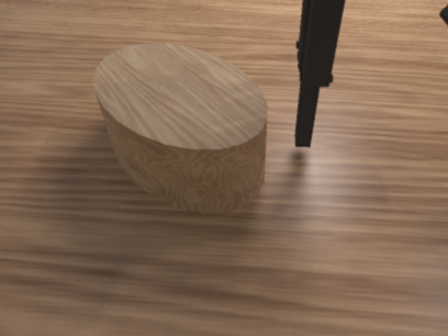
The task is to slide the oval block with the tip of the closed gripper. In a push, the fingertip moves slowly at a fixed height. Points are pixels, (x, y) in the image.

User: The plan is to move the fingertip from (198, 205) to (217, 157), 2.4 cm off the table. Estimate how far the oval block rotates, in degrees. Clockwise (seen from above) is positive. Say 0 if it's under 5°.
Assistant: -10
